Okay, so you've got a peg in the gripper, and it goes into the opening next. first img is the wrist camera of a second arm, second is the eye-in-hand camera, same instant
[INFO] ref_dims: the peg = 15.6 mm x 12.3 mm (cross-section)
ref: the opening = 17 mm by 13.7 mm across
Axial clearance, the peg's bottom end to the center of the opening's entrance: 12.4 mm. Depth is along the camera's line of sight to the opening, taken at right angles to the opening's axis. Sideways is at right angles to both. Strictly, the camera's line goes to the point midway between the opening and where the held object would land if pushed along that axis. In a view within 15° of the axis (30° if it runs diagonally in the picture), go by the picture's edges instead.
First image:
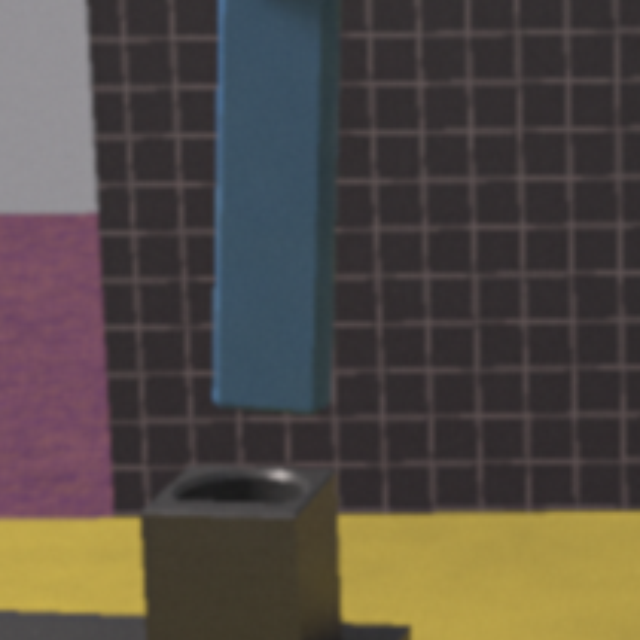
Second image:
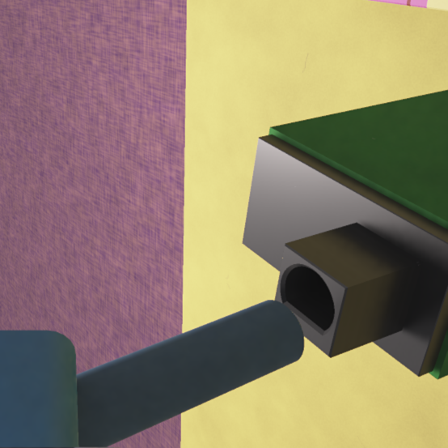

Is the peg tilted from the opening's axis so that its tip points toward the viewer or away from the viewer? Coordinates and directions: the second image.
away
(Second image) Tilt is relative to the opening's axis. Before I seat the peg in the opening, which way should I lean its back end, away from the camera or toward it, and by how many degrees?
Away from the camera, by 2 degrees.
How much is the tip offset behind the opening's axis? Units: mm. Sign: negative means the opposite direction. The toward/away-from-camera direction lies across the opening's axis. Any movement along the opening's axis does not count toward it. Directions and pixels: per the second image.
-2.7
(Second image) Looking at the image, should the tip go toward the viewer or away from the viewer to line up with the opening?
away
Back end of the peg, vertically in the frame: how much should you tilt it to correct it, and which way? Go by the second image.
3°, up
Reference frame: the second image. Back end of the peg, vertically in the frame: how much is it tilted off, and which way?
3°, down
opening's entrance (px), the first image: (240,489)
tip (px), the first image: (272,403)
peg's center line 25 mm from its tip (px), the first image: (276,220)
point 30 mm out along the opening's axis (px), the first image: (230,272)
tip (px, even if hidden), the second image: (281,330)
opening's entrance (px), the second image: (306,300)
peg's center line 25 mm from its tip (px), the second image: (199,364)
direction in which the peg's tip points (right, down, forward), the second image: [0.87, -0.23, 0.44]
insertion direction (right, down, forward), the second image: [0.90, -0.21, 0.39]
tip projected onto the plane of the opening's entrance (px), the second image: (320,316)
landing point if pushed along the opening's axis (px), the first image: (276,493)
